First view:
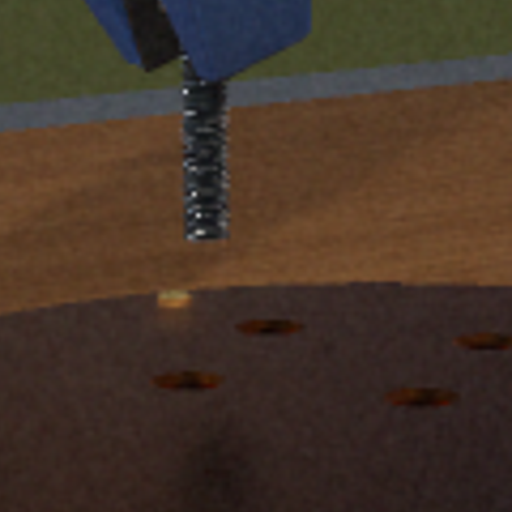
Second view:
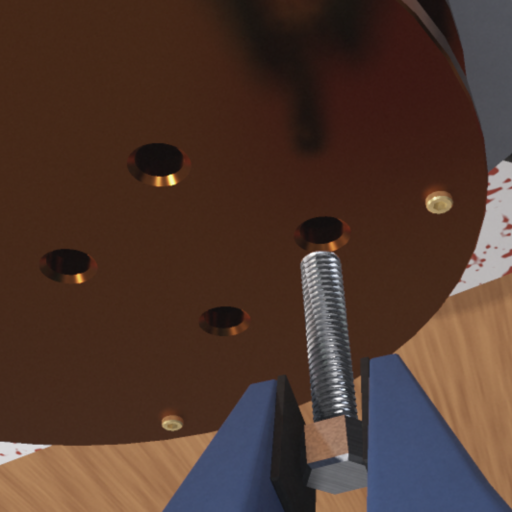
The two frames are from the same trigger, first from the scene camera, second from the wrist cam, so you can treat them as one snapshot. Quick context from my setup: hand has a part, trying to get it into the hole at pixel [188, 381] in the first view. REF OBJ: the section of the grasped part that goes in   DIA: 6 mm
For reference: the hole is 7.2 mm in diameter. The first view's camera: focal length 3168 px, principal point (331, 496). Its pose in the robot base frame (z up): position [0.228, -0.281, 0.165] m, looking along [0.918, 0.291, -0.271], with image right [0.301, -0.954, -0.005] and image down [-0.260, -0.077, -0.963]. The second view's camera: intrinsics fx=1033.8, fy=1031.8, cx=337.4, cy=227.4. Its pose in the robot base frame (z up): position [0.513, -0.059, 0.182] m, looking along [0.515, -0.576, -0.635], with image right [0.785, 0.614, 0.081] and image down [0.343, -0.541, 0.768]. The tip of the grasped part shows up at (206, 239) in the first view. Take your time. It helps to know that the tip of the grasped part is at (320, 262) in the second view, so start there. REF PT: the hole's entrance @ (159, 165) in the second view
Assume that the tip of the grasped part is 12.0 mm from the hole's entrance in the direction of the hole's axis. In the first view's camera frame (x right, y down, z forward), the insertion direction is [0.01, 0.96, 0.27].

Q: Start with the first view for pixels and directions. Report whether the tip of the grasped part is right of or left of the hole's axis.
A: right
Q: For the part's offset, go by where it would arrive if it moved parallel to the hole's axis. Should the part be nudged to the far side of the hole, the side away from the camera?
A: No
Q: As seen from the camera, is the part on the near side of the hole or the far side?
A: far
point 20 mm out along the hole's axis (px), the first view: (185, 212)
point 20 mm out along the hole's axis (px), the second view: (154, 274)
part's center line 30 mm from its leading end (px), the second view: (338, 447)
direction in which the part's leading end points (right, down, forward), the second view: [-0.09, -0.77, 0.63]
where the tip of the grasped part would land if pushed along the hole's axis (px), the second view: (315, 200)
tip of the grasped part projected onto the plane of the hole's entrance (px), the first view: (207, 334)
